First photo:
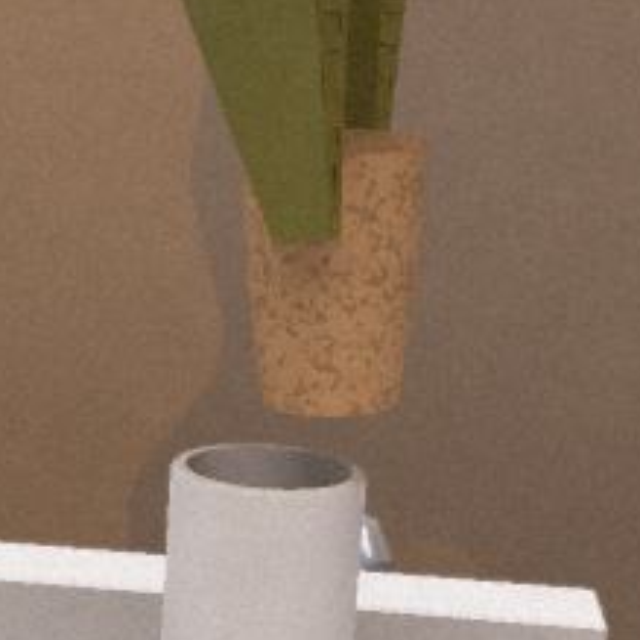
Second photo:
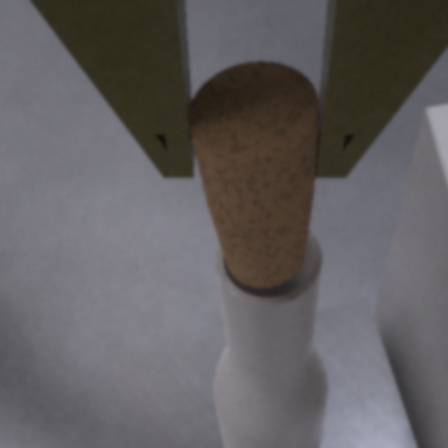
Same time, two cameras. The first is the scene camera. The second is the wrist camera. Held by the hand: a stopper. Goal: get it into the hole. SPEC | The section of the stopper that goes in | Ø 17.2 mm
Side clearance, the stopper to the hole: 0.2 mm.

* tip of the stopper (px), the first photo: [329, 398]
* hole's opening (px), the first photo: [268, 467]
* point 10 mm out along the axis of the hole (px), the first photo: [275, 375]
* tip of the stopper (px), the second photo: [265, 254]
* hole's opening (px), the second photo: [268, 257]
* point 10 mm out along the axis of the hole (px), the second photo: [267, 218]
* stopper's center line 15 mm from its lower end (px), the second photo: [259, 182]
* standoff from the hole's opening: 8.2 mm
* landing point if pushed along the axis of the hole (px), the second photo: [266, 284]
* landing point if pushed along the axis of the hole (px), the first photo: [323, 475]

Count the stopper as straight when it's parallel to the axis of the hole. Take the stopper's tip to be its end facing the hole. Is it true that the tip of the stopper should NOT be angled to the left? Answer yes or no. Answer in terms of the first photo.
no

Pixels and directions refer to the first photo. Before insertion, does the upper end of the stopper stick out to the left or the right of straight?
left

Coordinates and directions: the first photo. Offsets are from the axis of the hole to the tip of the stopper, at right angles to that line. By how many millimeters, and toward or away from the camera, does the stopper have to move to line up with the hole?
1.6 mm away from the camera.

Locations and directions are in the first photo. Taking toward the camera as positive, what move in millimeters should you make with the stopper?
-1.6 mm

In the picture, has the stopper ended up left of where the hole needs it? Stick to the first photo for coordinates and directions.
No

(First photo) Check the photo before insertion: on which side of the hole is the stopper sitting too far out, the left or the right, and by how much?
The right, 5.8 mm

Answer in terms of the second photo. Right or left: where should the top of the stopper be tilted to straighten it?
right

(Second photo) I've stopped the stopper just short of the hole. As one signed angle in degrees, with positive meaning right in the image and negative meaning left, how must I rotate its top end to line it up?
3°
